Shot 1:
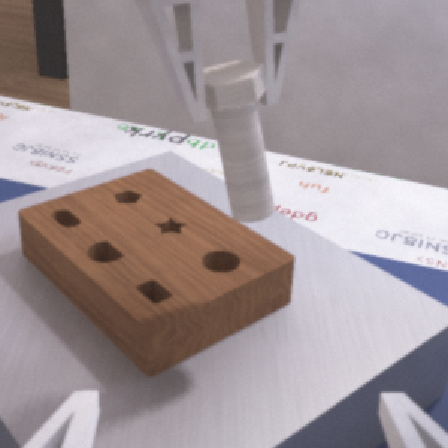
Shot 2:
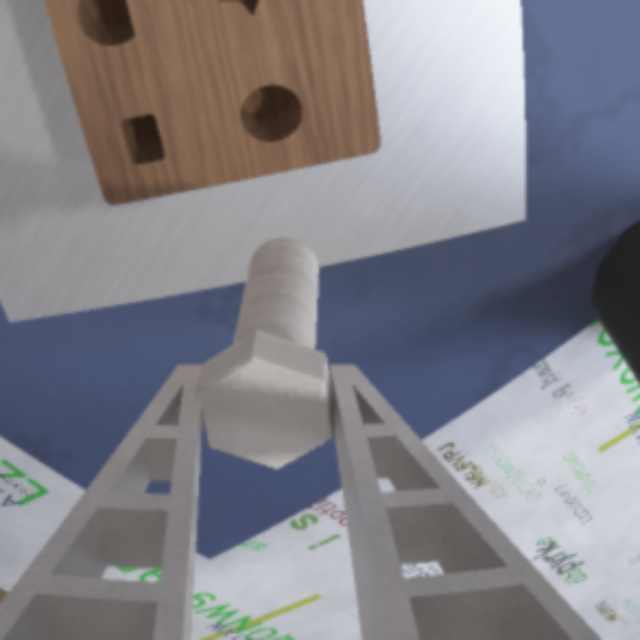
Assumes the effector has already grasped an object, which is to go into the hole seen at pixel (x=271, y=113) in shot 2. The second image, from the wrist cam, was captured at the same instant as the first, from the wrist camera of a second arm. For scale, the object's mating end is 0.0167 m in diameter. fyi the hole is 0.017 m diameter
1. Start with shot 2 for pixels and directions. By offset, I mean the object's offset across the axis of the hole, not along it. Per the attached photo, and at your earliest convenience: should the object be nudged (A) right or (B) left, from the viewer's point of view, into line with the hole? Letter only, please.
A

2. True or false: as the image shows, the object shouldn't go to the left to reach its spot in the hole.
True

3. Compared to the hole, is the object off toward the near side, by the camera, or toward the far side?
Toward the far side, 23 mm.

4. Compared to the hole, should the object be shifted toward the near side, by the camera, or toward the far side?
Toward the near side, 23 mm.

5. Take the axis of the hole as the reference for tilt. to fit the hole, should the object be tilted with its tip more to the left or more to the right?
left

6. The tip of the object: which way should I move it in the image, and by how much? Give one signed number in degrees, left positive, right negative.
8.6°

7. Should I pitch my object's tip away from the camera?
No.

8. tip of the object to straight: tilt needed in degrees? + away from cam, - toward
-9.4°

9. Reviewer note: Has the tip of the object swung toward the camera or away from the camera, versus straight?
The tip has swung 9.4° away from the camera.
